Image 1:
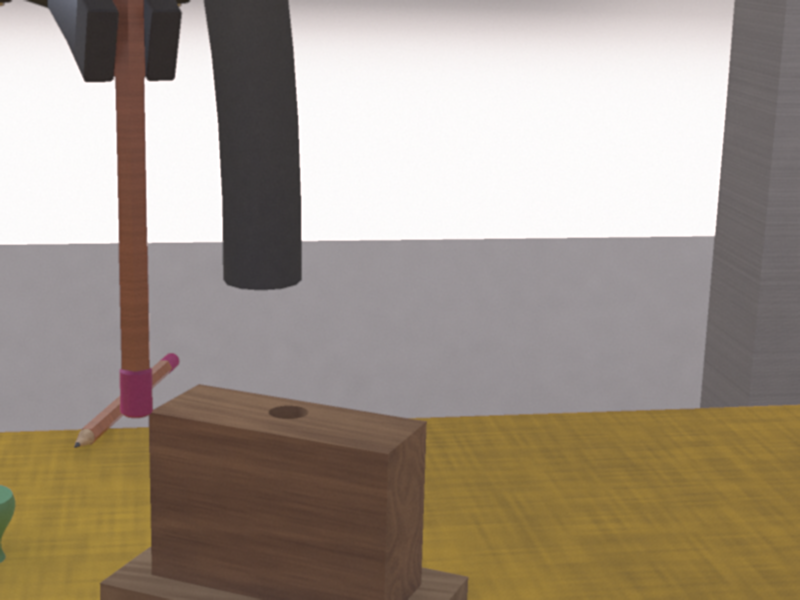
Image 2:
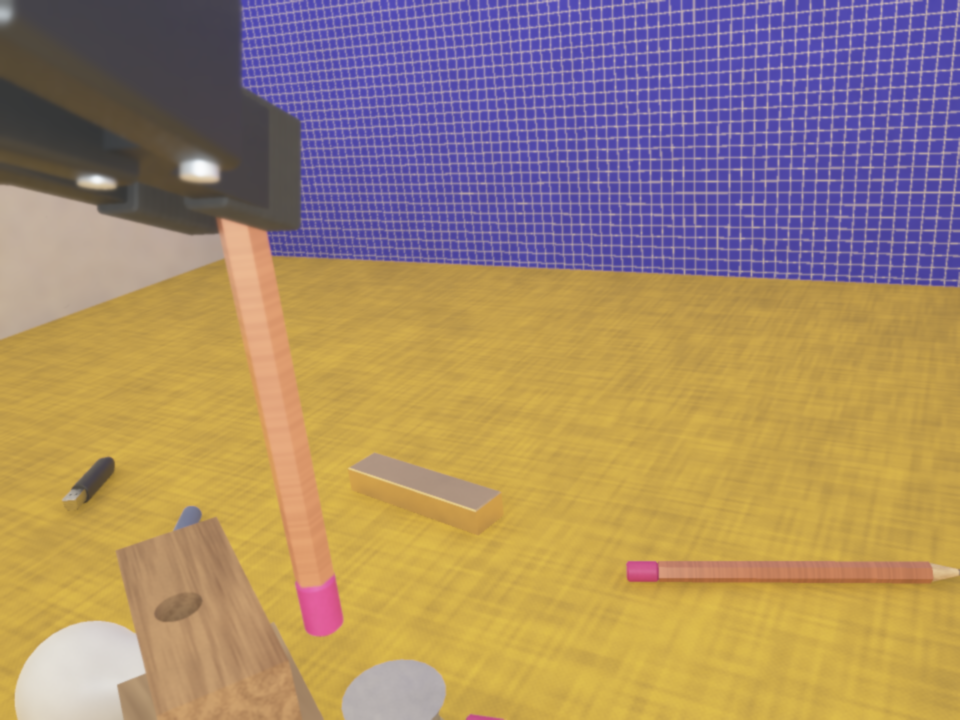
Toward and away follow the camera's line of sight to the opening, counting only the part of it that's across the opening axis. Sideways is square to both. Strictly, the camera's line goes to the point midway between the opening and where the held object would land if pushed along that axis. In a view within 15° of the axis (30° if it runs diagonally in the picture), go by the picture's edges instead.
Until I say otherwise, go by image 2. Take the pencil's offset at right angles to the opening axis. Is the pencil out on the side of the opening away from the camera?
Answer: No
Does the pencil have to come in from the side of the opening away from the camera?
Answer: No
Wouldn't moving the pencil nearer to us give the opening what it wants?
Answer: No
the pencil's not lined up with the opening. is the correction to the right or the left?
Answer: to the left
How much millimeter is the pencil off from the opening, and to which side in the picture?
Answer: 32 mm to the right
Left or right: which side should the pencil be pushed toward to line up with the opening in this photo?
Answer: left
